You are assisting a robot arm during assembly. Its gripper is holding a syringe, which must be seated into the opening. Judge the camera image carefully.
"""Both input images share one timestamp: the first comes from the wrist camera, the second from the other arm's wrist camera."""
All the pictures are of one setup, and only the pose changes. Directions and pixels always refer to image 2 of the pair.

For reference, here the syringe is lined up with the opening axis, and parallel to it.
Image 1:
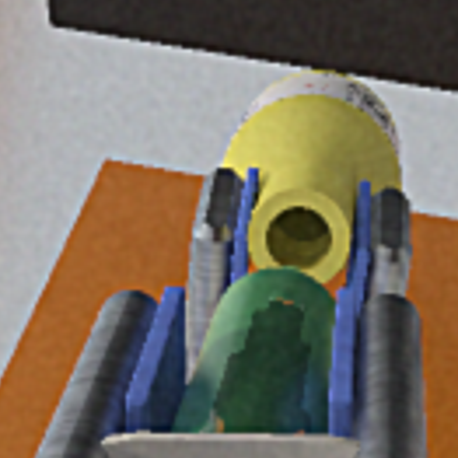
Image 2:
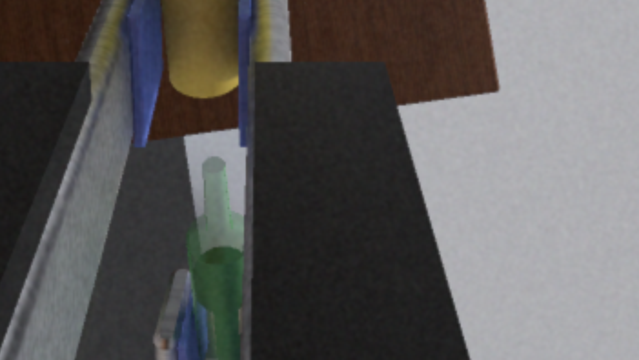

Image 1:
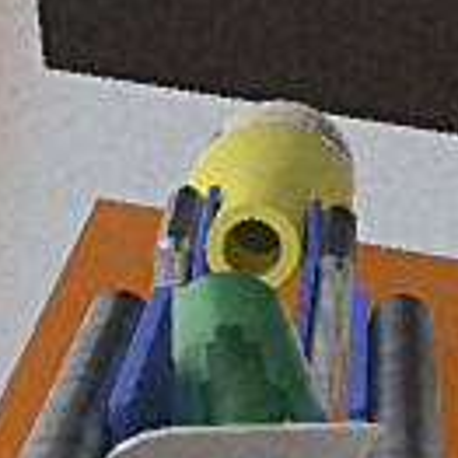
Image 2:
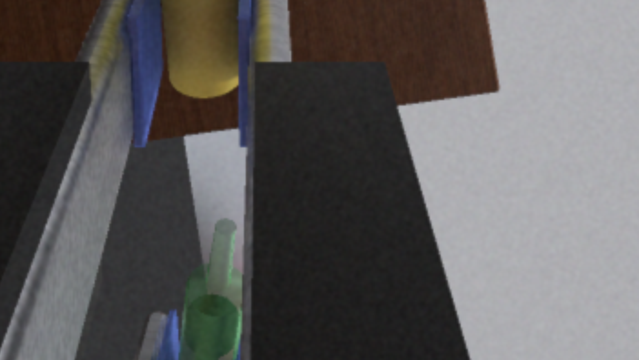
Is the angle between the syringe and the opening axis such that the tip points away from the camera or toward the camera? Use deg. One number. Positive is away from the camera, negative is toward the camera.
-1
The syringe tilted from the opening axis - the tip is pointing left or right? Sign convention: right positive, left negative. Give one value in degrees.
+8
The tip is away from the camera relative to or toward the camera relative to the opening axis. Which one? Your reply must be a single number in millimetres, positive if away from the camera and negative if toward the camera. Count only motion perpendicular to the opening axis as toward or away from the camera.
+4.5
